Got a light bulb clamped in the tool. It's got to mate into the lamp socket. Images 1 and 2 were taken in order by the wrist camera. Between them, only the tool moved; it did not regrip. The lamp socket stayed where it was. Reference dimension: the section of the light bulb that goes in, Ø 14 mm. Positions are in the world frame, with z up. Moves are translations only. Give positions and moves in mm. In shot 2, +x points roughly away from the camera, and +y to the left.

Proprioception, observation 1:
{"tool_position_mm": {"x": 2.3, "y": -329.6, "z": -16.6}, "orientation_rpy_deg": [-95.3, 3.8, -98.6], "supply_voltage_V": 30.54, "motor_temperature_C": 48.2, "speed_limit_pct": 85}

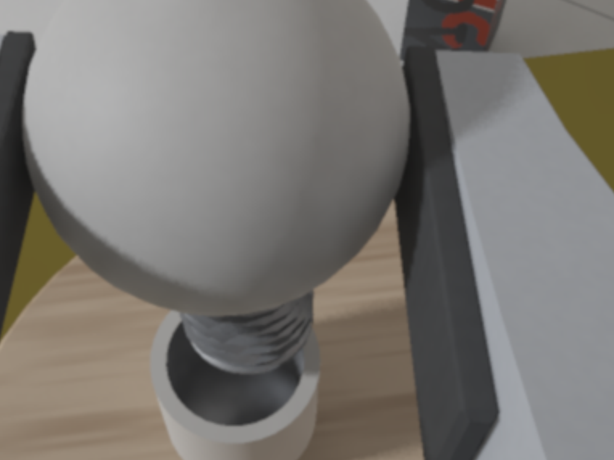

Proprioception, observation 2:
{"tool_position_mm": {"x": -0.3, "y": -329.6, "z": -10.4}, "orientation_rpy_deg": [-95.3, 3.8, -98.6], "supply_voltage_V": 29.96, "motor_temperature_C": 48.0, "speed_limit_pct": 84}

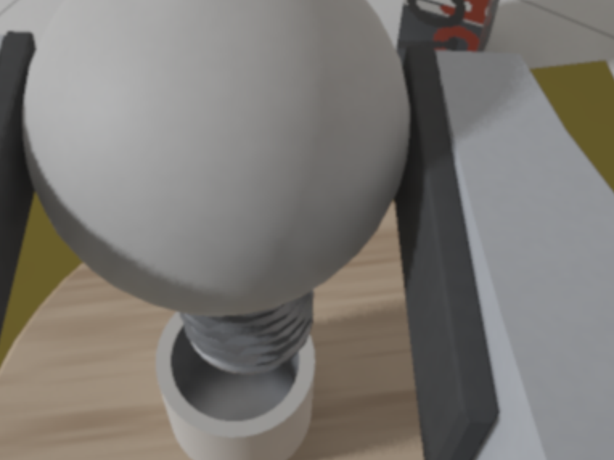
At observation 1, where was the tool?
{"x": 2.3, "y": -329.6, "z": -16.6}
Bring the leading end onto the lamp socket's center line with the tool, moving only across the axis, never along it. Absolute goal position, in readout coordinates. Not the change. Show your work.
Now at {"x": -0.3, "y": -329.6, "z": -10.4}
Move by {"x": 0.0, "y": 2.0, "z": 0.0}
x: -0.3 + 0.0 = -0.3
y: -329.6 + 2.0 = -327.6
z: -10.4 + 0.0 = -10.4
Final answer: {"x": -0.3, "y": -327.6, "z": -10.4}
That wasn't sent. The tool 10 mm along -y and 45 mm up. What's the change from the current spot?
{"x": 0.0, "y": -10.0, "z": 45.0}
